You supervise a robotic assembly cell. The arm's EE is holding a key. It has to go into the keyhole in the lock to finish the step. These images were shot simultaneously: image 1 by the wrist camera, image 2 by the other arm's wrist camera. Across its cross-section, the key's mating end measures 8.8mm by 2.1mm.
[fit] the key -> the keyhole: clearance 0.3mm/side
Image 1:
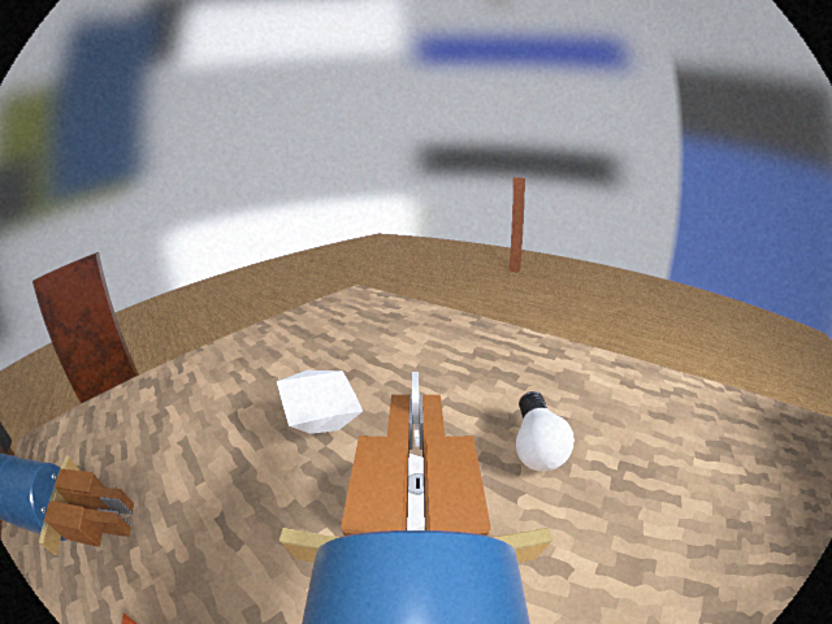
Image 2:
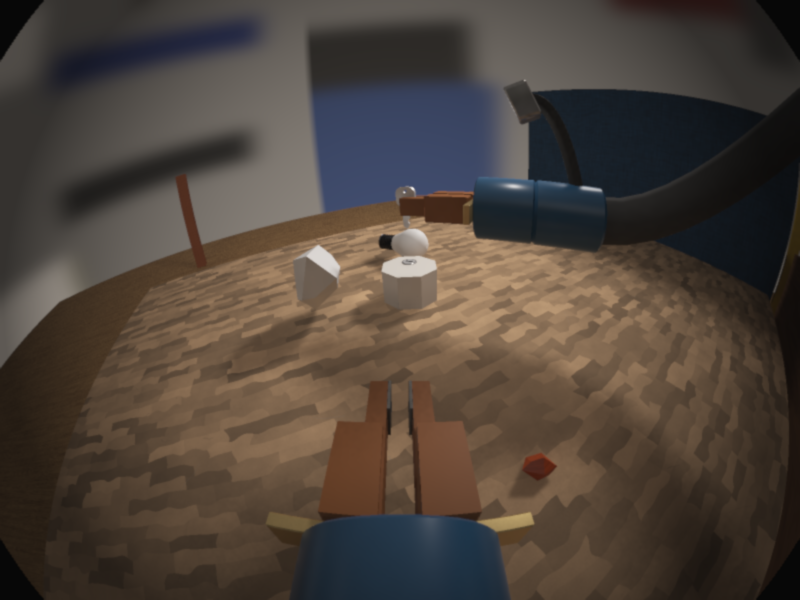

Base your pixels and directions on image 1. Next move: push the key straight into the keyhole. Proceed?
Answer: Yes. It's lined up and straight, so guide it straight in.
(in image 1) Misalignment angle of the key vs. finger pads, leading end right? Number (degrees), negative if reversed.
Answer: 1
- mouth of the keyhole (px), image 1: (418, 483)
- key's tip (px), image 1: (417, 444)
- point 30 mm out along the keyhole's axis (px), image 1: (417, 456)
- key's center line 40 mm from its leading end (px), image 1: (415, 391)
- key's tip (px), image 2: (407, 227)
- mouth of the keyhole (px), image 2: (409, 261)
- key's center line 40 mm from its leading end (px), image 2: (405, 193)
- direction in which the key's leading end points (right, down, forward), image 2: [0.06, 0.87, 0.48]
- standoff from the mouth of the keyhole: 41.3 mm
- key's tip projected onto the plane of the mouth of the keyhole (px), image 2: (409, 261)
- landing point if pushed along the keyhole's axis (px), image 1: (418, 483)
